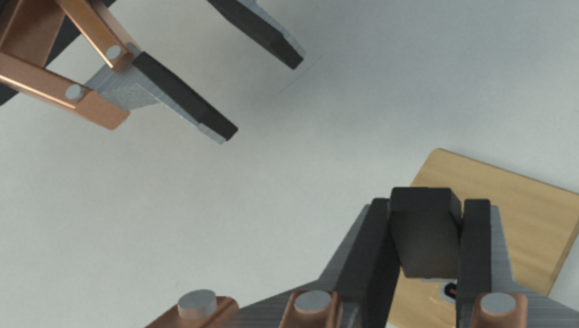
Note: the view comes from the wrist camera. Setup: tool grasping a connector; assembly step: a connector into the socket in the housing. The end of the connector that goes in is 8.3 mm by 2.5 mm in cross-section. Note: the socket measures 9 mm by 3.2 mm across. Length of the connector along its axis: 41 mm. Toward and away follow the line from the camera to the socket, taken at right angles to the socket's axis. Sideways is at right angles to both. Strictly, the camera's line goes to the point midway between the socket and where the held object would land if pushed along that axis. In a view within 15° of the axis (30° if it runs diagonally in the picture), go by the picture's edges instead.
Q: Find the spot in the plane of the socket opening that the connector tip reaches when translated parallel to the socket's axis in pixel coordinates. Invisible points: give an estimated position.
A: [451, 290]
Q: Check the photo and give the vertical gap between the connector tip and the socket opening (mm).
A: 7.6
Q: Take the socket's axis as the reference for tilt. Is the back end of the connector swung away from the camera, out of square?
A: No
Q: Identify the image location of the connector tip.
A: [437, 276]
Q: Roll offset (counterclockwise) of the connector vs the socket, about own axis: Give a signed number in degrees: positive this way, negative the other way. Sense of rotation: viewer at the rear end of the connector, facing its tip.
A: +29
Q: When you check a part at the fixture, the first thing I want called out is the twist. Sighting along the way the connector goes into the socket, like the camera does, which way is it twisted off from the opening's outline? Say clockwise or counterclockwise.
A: counterclockwise
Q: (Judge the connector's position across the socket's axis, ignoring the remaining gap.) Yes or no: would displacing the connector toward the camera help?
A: Yes
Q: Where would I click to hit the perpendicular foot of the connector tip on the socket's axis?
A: [446, 281]
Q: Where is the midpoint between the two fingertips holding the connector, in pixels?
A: [432, 235]
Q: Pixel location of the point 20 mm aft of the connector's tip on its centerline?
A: [430, 244]
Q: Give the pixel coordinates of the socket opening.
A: [460, 294]
